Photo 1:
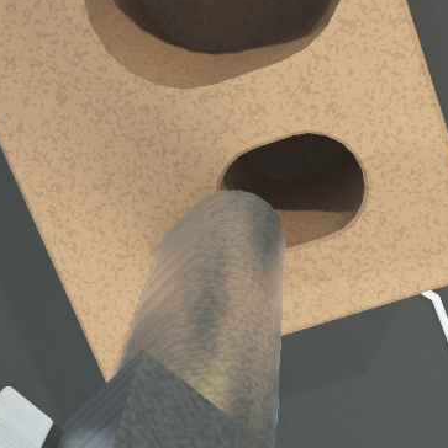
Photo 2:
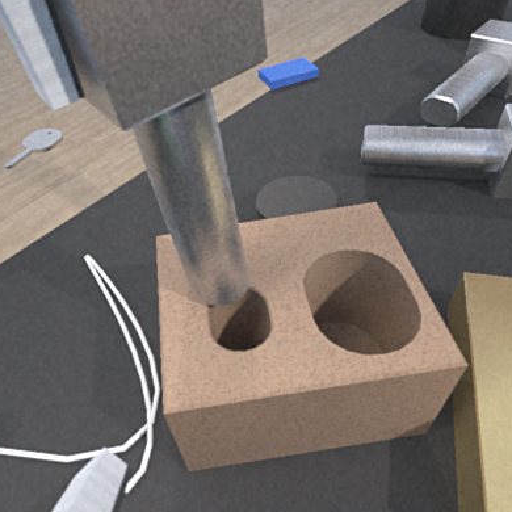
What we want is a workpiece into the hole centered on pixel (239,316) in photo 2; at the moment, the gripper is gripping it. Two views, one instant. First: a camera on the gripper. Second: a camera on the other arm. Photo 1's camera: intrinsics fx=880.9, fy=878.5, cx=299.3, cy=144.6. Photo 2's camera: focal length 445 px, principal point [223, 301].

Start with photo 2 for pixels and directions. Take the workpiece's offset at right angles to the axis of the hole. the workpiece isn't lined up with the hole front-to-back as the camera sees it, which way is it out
back, away from the camera
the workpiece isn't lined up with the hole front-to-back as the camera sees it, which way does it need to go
forward, toward the camera
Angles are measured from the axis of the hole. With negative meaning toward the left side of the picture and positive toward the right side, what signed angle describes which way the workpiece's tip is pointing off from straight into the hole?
+5°
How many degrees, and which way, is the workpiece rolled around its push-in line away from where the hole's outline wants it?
27° counterclockwise.
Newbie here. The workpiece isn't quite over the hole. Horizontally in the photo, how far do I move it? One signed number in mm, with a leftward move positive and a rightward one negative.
-5.5 mm
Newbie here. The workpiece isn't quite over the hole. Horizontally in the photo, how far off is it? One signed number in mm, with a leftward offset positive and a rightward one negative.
+5.5 mm
